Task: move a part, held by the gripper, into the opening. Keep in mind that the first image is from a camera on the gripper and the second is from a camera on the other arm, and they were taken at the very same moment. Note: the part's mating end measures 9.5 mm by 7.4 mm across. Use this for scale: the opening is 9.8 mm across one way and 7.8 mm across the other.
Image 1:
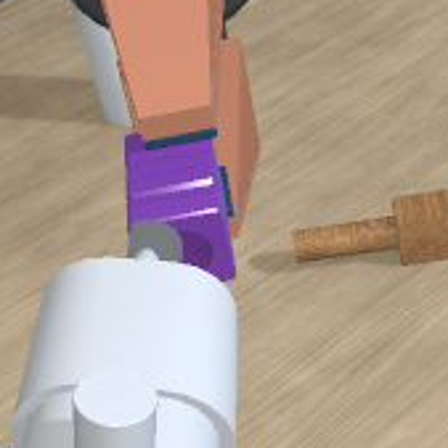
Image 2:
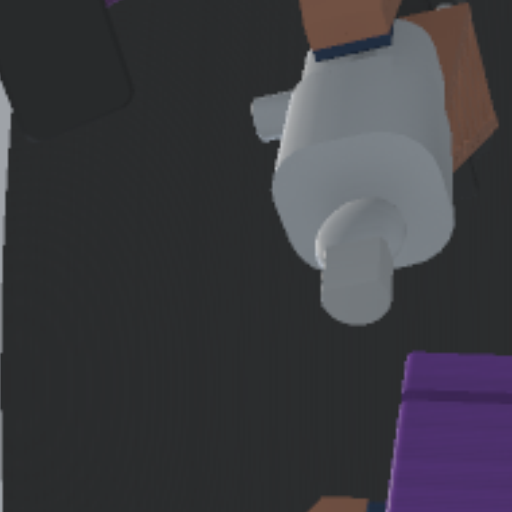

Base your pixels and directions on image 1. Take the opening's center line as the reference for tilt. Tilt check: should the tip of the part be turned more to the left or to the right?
left

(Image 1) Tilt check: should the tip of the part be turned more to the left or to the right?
left

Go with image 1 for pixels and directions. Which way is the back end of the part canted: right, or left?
It's canted left.

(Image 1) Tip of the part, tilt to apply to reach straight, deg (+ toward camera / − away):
3°

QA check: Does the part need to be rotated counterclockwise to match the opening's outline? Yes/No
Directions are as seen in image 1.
Yes

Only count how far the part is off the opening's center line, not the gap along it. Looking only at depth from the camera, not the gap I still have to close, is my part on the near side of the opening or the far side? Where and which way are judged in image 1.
It's on the near side.

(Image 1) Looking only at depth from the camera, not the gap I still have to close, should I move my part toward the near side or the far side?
Toward the far side.

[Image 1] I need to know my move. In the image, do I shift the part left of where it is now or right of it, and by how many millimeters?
Right of it, 4.9 mm

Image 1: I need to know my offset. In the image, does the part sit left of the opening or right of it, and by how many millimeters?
Left of it, 4.9 mm

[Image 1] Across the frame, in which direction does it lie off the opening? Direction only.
left
